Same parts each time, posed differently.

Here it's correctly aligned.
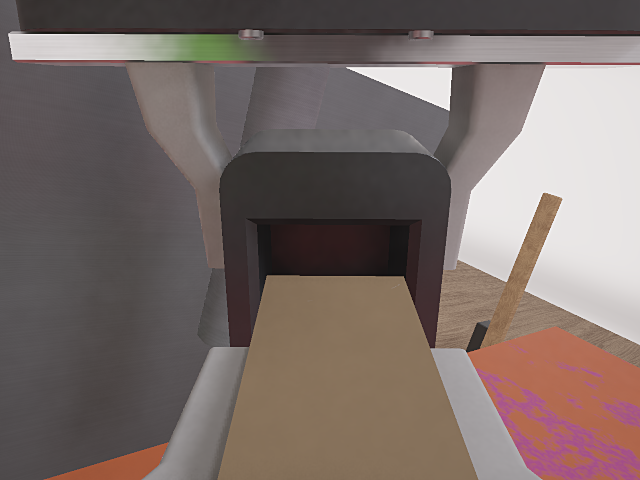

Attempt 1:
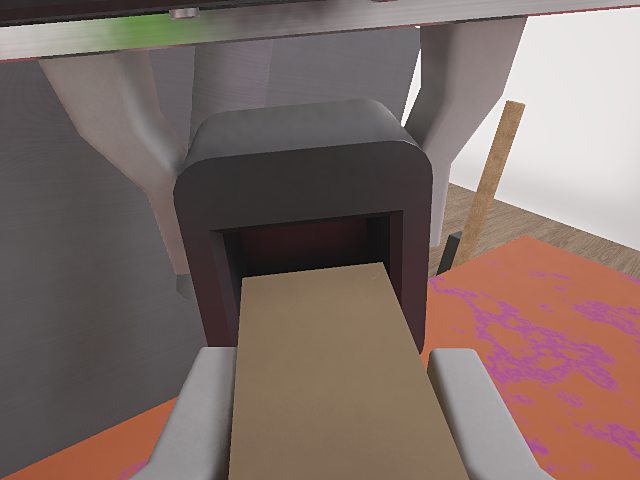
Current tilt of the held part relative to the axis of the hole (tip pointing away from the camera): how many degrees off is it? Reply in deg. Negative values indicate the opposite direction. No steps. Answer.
0
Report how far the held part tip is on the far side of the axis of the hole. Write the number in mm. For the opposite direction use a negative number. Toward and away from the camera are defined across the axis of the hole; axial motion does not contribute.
-0.4
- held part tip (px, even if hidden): (317, 321)
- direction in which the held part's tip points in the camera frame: [-0.10, -0.48, 0.87]
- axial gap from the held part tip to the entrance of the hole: 7.5 mm

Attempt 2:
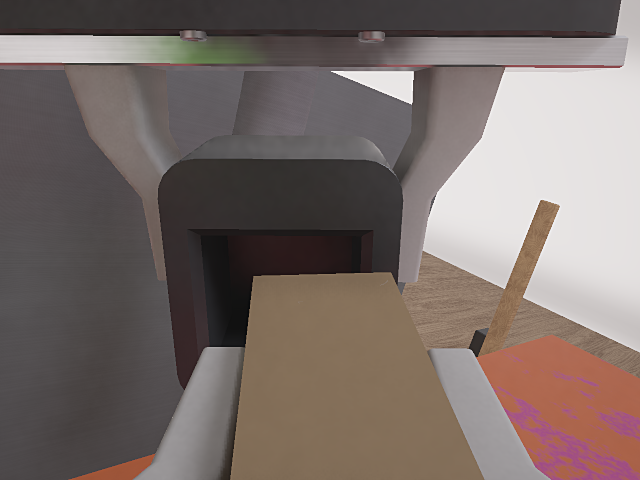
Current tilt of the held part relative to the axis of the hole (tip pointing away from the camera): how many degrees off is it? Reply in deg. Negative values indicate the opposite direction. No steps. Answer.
-3
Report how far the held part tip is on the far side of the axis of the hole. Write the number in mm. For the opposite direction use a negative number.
-1.4
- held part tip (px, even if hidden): (321, 329)
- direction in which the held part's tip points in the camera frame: [-0.07, -0.39, 0.92]
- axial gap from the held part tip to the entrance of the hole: 7.7 mm

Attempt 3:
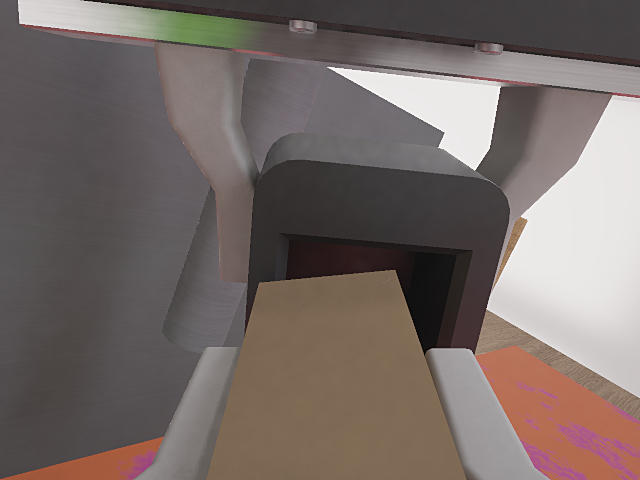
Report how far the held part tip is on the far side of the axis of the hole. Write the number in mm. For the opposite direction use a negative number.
-1.5
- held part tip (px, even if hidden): (333, 332)
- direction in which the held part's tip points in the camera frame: [0.01, -0.35, 0.94]
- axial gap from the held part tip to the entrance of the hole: 2.4 mm

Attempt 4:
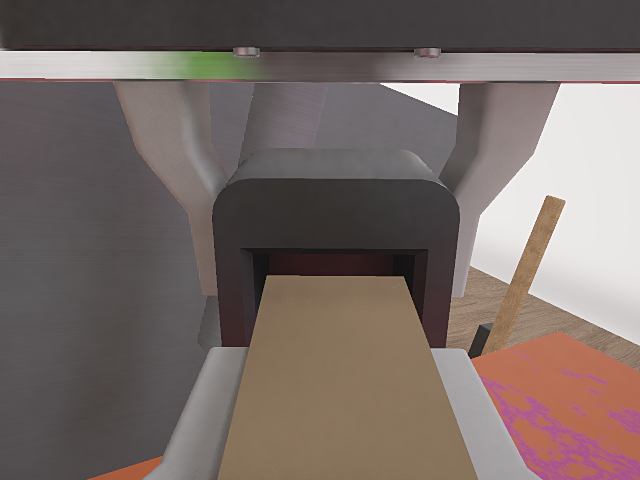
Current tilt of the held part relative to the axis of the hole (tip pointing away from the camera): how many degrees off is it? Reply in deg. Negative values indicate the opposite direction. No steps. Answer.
0
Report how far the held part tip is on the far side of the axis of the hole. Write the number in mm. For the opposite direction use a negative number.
-3.3
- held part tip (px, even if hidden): (334, 332)
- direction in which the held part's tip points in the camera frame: [0.01, -0.35, 0.94]
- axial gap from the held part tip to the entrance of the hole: 5.9 mm

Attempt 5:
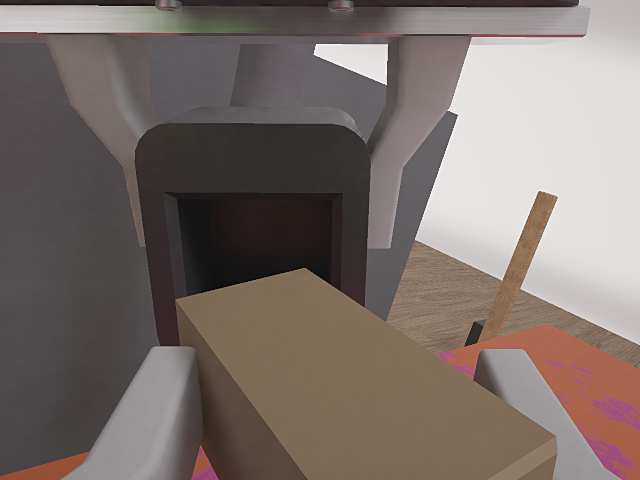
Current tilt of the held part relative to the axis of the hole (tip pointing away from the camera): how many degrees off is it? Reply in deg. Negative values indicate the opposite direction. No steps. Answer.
11
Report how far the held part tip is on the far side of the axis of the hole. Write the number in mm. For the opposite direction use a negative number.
5.5
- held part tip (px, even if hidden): (246, 340)
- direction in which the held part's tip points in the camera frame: [-0.53, -0.28, 0.80]
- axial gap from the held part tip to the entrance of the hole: 16.3 mm

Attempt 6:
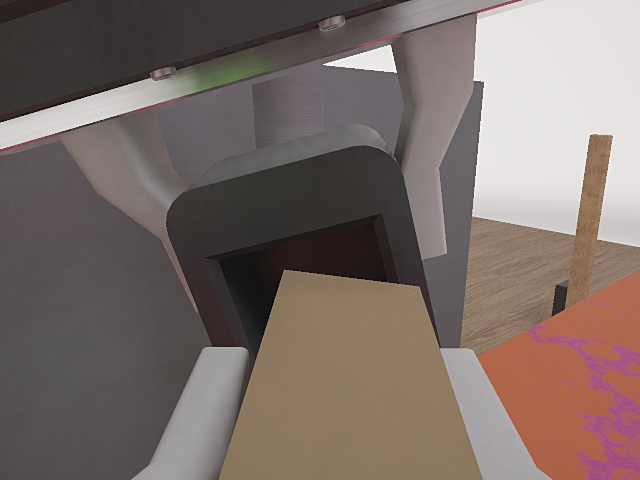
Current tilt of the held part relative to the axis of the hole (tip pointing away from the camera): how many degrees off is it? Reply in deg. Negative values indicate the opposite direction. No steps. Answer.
1
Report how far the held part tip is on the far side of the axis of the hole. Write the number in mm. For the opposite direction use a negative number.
-0.2
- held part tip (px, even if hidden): (342, 334)
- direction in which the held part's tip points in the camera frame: [0.06, -0.32, 0.94]
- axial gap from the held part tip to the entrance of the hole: 7.1 mm

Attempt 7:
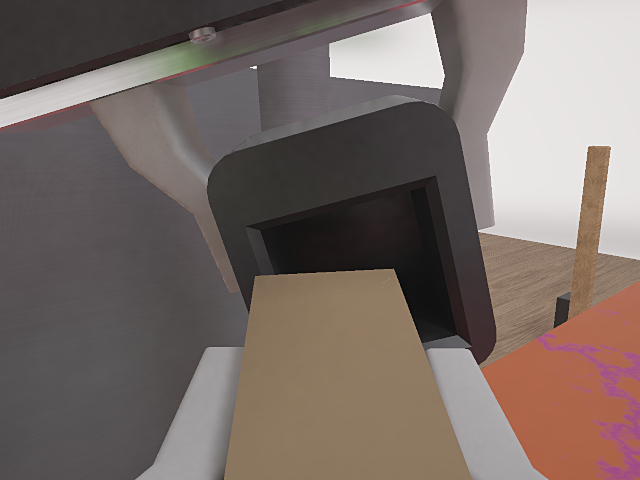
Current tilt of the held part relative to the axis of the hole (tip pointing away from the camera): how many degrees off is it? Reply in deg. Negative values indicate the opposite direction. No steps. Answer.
-7
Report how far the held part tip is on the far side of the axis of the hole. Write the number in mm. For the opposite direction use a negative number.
5.2
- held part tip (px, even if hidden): (326, 326)
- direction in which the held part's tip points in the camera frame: [-0.04, -0.42, 0.91]
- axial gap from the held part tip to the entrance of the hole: 4.1 mm
